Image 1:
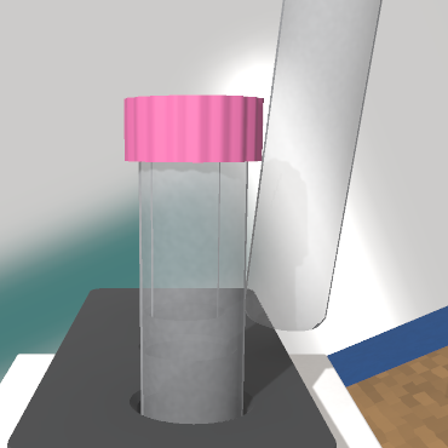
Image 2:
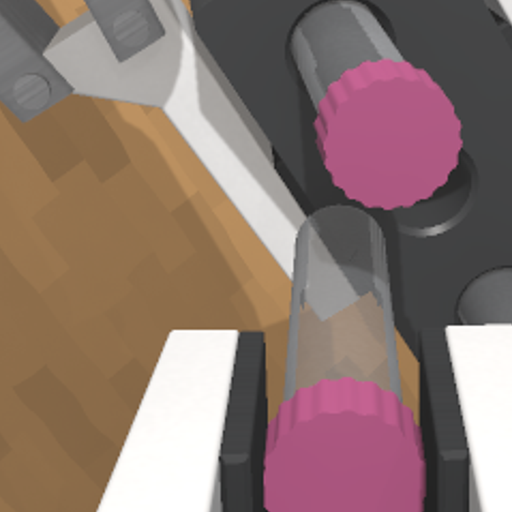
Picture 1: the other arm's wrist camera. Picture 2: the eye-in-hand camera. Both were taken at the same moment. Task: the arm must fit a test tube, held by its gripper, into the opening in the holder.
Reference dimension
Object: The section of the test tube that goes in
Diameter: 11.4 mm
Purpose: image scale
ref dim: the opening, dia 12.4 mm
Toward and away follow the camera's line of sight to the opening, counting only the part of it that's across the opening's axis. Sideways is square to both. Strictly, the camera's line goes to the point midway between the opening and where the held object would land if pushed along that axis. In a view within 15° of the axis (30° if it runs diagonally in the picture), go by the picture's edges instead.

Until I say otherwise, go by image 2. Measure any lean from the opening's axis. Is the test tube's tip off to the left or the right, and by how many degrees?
The right, 6°
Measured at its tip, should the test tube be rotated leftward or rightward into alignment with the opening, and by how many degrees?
Leftward, 6°
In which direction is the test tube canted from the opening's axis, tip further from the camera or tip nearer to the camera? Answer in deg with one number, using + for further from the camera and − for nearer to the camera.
8
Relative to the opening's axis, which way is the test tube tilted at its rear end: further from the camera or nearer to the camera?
nearer
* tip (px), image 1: (283, 316)
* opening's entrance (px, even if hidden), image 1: (187, 346)
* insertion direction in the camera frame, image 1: [0.00, 0.98, 0.22]
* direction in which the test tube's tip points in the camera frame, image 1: [-0.09, 0.93, 0.36]
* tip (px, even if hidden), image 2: (339, 244)
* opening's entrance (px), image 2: (426, 187)
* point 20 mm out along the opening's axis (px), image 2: (464, 254)
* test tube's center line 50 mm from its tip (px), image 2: (343, 439)
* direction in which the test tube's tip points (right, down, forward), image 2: [0.01, -0.32, 0.95]
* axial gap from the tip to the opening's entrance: 4.8 mm
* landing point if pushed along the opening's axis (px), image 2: (333, 229)
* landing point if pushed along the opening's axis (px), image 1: (282, 350)
